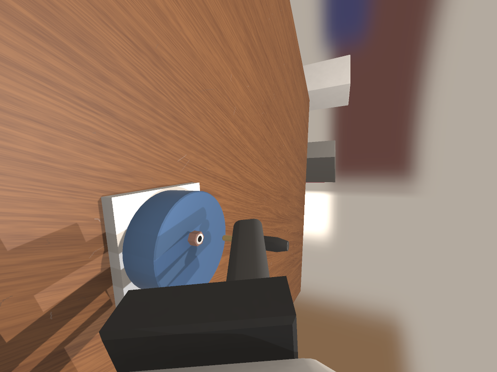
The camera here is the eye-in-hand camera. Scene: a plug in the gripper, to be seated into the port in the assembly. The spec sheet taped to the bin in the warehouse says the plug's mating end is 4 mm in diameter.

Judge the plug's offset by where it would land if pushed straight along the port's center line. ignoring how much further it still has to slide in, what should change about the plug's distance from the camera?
make it closer
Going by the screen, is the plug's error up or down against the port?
The error is up on the screen.
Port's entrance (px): [199, 238]
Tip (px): [223, 237]
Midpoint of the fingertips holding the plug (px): [249, 239]
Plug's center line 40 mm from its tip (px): [275, 244]
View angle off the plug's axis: 59 degrees
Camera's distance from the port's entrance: 15.2 cm
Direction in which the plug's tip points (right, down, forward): [-0.91, 0.00, 0.42]
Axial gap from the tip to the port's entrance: 15.8 mm
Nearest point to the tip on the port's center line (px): [218, 241]
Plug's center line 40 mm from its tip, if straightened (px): [276, 245]
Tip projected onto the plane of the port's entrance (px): [205, 235]
